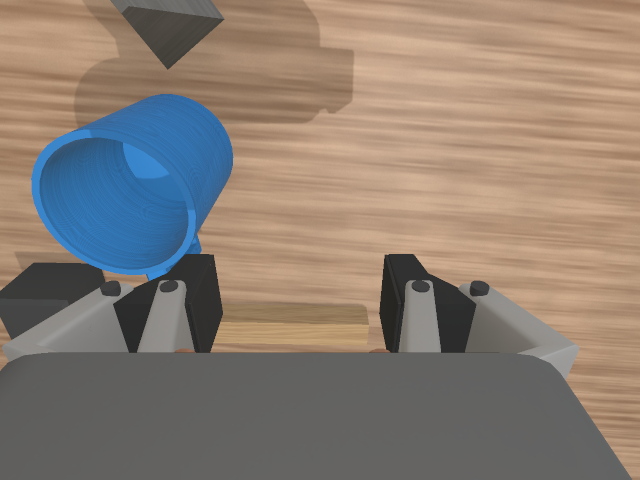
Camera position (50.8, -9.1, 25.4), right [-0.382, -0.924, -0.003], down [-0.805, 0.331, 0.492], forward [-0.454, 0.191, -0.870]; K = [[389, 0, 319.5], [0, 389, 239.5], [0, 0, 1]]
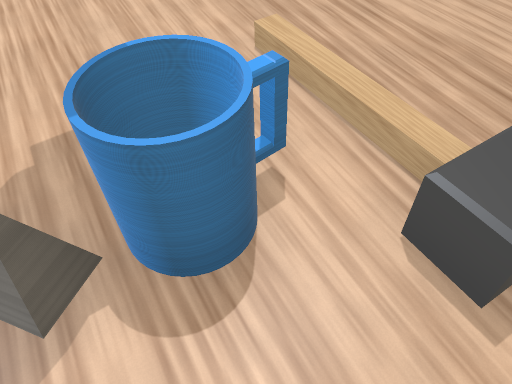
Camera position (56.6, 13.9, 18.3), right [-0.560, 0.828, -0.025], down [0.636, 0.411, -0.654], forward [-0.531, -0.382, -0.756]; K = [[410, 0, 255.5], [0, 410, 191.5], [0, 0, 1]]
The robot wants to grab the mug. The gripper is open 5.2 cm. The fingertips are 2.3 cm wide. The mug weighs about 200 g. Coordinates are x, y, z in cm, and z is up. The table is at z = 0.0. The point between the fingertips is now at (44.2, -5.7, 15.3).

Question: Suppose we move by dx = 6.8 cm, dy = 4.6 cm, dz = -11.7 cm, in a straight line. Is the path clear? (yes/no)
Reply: no

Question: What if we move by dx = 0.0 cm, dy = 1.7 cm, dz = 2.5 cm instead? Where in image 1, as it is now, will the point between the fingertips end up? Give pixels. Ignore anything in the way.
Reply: (239, 357)

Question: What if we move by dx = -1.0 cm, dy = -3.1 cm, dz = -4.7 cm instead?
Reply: (383, 213)

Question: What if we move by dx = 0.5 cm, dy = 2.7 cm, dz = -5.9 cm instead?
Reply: (248, 217)

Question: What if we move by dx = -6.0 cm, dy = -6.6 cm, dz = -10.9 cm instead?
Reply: (450, 218)
